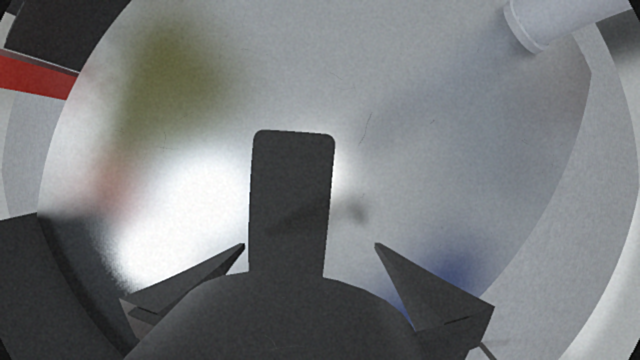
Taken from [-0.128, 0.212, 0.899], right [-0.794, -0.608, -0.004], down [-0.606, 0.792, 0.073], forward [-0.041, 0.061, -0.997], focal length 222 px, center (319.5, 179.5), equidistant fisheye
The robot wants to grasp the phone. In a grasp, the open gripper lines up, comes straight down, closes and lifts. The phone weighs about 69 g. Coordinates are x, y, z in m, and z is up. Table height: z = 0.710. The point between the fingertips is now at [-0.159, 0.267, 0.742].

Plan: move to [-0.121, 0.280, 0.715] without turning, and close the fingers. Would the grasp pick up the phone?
No.
